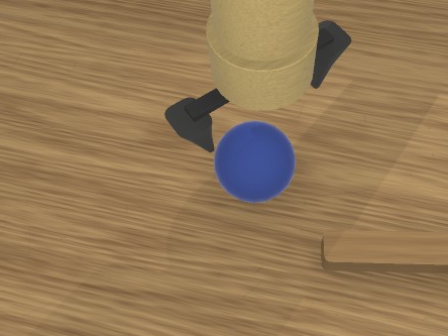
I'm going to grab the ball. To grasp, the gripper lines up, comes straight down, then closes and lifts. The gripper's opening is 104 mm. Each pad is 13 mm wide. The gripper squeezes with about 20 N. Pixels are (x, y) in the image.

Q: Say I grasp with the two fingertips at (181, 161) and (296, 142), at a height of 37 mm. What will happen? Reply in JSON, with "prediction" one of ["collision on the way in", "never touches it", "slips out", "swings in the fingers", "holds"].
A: {"prediction": "holds"}
